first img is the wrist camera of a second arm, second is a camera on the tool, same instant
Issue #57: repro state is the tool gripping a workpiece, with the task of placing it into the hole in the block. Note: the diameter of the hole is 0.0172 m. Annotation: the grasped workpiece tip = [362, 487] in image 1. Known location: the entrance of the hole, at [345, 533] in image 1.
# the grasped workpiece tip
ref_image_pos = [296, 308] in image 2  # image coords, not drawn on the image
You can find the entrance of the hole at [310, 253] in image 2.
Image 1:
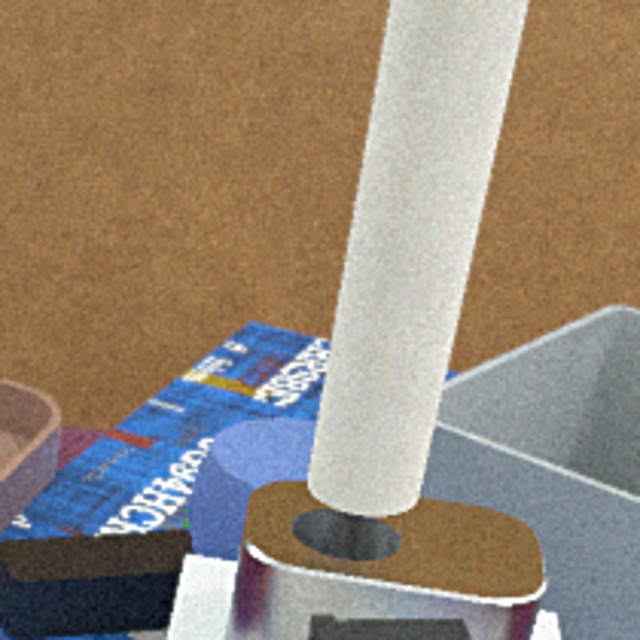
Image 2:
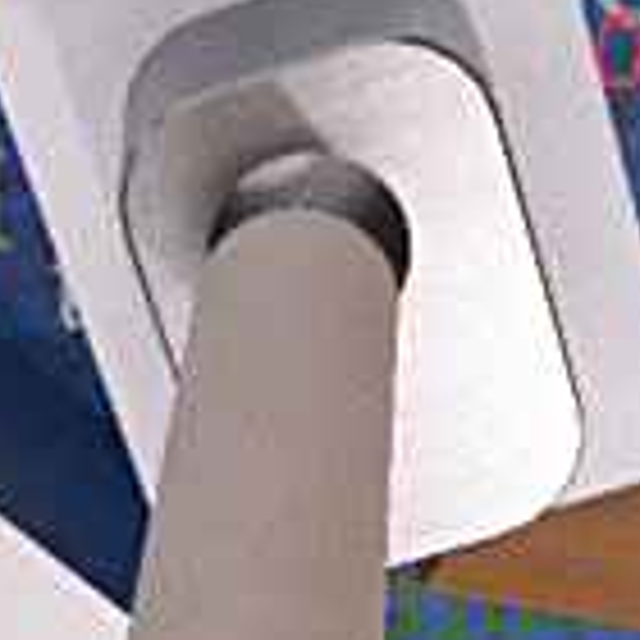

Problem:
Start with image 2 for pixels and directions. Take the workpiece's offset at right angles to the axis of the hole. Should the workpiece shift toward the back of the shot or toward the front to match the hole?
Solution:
Toward the front

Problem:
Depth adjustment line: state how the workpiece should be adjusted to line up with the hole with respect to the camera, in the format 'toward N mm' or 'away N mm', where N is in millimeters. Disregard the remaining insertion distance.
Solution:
toward 1.2 mm

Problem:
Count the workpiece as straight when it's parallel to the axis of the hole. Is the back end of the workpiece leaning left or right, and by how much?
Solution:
Left, 4°

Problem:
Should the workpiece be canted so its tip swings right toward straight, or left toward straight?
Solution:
Left

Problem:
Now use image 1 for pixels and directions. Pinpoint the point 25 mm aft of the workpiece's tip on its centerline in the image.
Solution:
[392, 337]

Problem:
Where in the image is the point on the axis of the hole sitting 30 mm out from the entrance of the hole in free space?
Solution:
[384, 353]

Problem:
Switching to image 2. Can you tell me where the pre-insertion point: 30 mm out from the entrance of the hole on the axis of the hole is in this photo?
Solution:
[323, 391]

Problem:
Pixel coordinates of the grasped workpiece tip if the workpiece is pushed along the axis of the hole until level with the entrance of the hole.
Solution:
[293, 269]

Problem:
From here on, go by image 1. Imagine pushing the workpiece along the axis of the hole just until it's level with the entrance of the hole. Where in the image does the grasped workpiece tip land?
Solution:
[351, 539]
